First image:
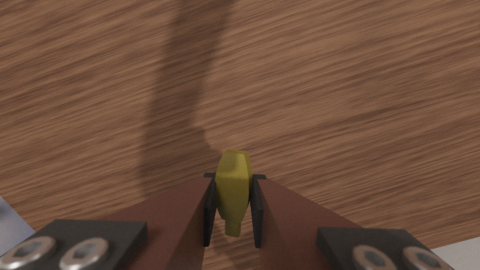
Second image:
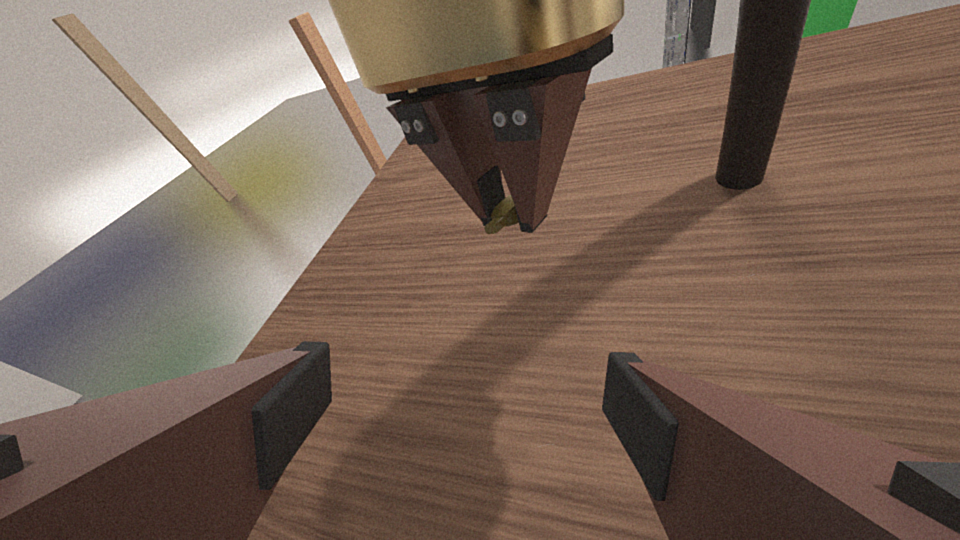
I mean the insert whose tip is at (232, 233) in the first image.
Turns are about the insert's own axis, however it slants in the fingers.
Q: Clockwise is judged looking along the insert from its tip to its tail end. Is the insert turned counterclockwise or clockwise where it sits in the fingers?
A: counterclockwise

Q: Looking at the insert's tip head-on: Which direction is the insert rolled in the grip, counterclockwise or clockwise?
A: counterclockwise

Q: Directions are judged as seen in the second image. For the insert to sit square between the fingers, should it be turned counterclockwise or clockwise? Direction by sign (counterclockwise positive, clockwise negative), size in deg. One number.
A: -14.5

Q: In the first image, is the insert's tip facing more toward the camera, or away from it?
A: away

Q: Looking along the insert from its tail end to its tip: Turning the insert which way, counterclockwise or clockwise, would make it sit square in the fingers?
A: counterclockwise
